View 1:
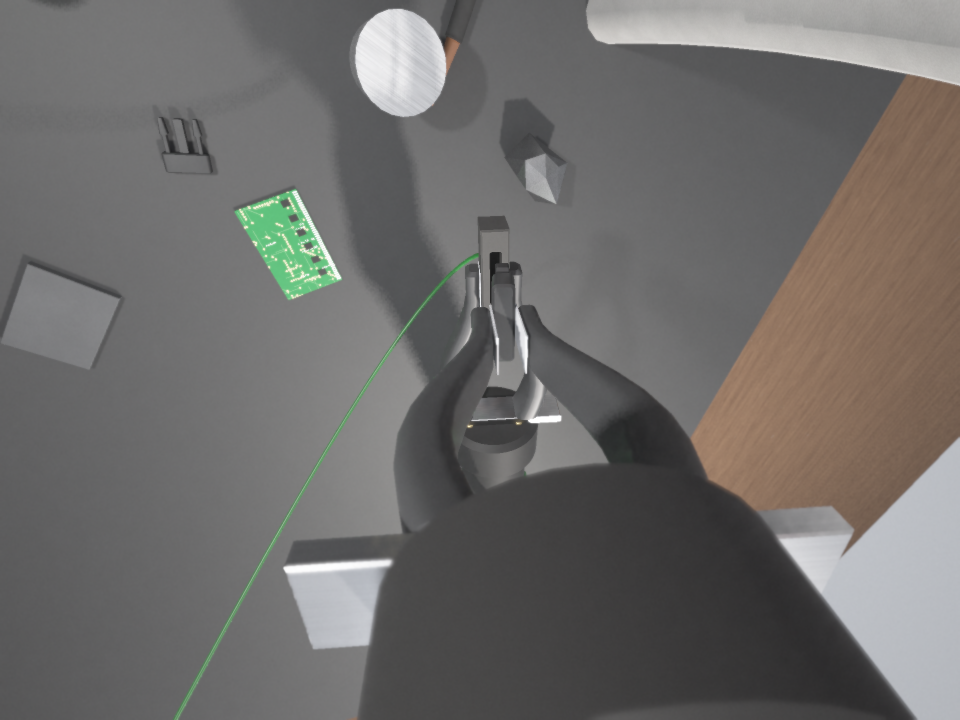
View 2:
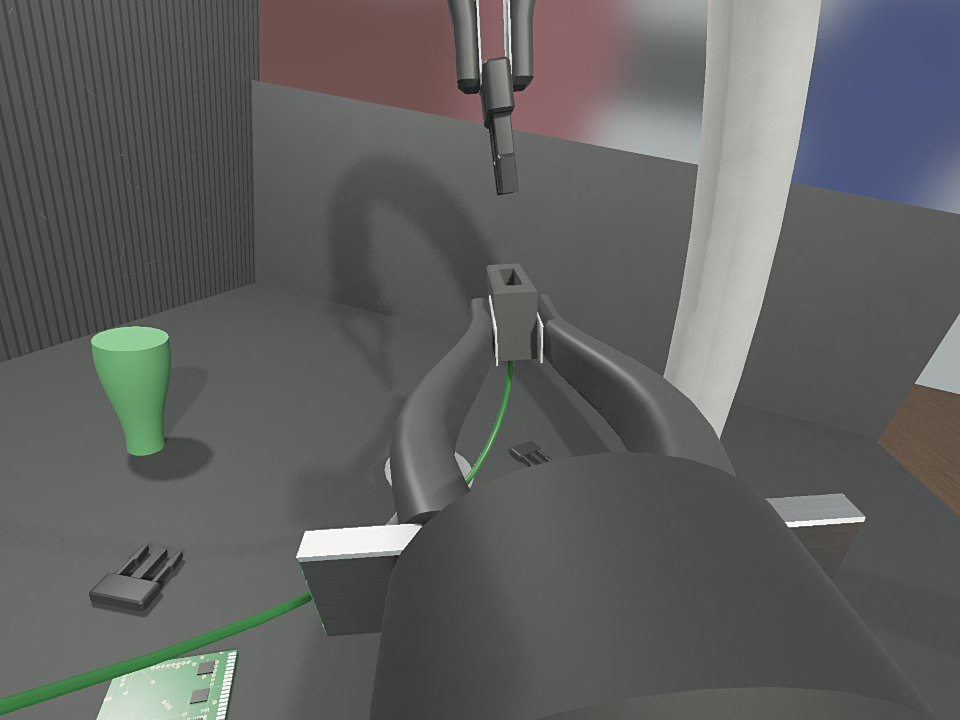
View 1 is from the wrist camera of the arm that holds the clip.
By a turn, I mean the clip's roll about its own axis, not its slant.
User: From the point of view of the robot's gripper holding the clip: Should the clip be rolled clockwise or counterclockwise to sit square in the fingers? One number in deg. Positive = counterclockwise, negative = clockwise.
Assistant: 0
